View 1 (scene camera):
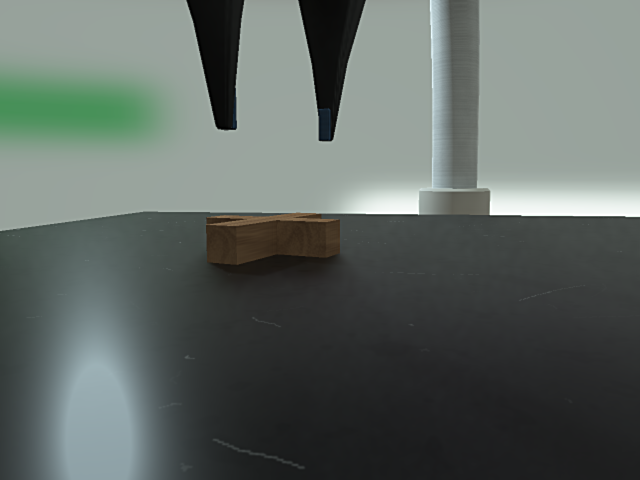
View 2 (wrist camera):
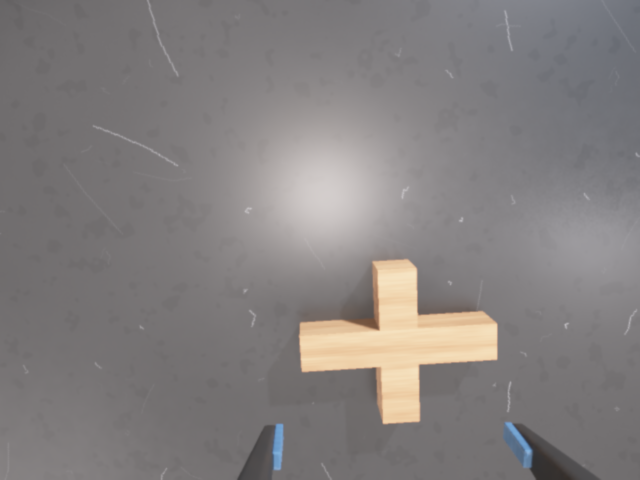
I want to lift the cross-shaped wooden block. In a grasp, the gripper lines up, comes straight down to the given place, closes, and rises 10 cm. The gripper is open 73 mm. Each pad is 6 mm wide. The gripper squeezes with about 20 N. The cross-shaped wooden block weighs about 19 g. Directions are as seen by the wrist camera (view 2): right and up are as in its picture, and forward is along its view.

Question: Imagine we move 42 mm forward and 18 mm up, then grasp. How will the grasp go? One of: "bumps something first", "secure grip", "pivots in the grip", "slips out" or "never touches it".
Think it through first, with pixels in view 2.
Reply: Open fingertips: (291, 346) and (464, 346)
Their height above the table: 9 mm
Way in: a finger hits the cross-shaped wooden block at (473, 357).
Answer: bumps something first

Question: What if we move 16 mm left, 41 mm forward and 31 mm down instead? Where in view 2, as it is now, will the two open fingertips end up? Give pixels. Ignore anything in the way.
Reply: (253, 465) and (427, 464)

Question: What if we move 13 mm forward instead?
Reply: (286, 416) and (488, 415)

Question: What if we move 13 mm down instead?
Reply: (283, 472) and (503, 470)

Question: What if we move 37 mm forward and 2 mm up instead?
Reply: (290, 389) and (468, 388)

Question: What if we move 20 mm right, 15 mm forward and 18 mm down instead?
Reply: (341, 464) and (541, 463)

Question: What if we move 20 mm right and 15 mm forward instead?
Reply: (341, 414) and (541, 413)
